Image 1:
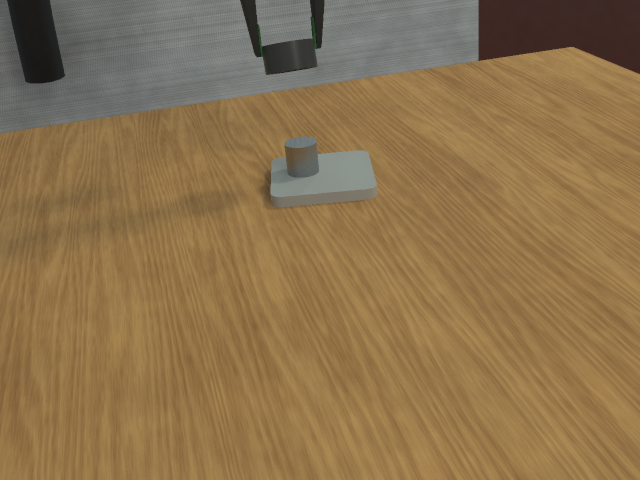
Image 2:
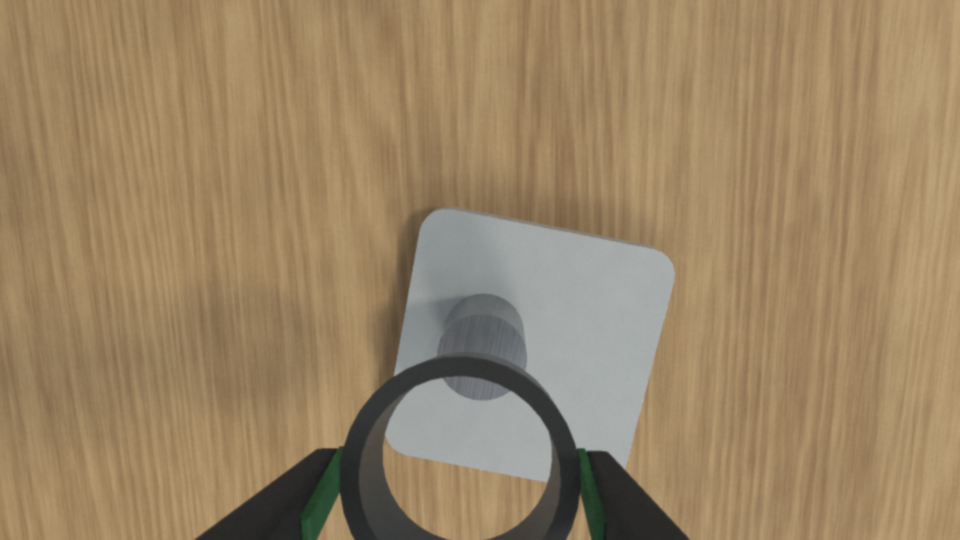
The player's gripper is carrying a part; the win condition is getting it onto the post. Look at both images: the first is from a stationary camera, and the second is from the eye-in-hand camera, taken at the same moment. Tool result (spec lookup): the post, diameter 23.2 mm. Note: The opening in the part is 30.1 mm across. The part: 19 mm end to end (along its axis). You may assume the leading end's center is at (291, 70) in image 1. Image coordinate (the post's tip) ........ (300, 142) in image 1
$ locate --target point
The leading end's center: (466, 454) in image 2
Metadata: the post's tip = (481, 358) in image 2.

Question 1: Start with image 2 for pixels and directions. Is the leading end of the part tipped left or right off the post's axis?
Right
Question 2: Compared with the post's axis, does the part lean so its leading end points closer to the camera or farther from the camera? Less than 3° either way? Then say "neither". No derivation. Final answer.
Farther
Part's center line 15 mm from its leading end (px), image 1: (288, 48)
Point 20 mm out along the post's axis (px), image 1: (297, 115)
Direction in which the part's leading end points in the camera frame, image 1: [0.16, 0.97, 0.18]
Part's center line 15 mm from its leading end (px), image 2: (460, 472)
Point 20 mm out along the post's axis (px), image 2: (479, 387)
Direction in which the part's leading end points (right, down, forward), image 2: [0.04, 0.09, 1.00]
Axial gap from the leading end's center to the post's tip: 51.8 mm
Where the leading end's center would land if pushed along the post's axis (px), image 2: (477, 358)
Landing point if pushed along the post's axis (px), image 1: (298, 142)
